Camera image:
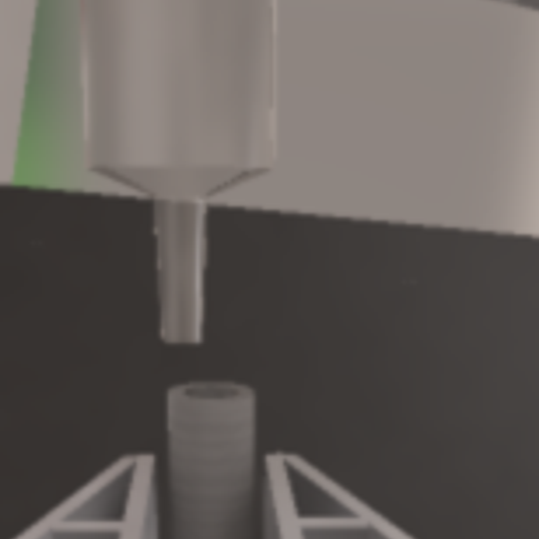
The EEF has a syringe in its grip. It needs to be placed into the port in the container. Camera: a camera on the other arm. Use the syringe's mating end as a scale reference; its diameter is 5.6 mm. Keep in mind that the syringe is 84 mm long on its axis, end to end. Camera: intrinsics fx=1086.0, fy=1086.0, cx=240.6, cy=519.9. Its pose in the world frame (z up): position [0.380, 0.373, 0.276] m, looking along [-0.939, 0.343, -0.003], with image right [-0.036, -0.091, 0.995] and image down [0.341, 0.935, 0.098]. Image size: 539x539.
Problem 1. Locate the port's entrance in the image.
(211, 392)
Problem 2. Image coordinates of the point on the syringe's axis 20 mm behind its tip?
(180, 152)
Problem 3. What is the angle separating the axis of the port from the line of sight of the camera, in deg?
76.8°
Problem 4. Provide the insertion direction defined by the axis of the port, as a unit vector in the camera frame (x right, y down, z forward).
[-0.01, 0.94, 0.34]
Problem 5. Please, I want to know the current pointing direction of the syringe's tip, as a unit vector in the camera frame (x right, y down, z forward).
[-0.01, 0.96, 0.28]
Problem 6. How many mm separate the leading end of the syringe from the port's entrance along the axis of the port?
5.6 mm
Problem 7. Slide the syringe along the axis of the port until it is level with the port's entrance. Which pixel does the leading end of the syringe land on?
(182, 389)
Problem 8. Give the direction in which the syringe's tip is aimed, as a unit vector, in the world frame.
[0.06, 0.99, 0.09]
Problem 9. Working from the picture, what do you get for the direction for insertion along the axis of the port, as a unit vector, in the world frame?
[0.00, 1.00, 0.09]
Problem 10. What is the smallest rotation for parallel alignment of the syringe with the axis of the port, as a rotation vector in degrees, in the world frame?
[0, 0, 3]
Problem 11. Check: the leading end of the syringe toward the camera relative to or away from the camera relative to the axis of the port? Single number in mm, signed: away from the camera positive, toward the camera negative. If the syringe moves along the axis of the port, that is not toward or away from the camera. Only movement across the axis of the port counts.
+1.5
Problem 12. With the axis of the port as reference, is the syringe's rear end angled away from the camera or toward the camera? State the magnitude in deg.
away, 3.5°
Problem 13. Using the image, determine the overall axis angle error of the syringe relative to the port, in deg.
3.5°
